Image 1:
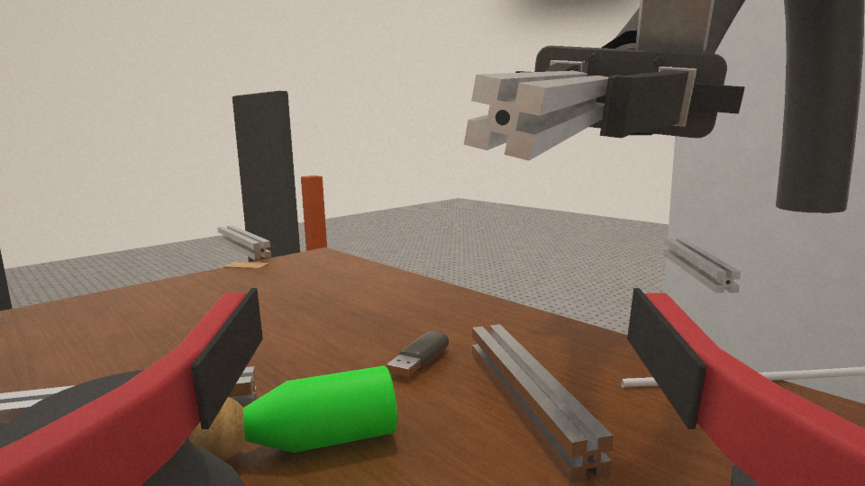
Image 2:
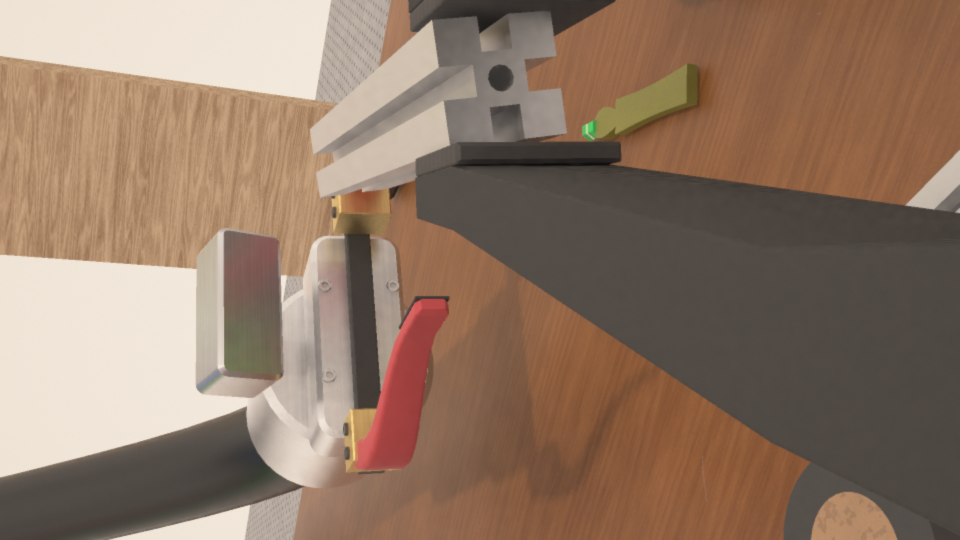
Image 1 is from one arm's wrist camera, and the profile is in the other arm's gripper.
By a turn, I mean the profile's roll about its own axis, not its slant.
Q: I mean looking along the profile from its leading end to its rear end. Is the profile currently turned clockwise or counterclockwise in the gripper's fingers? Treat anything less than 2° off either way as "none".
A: clockwise
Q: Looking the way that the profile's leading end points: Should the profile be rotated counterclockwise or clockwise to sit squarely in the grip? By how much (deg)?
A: clockwise, 6°
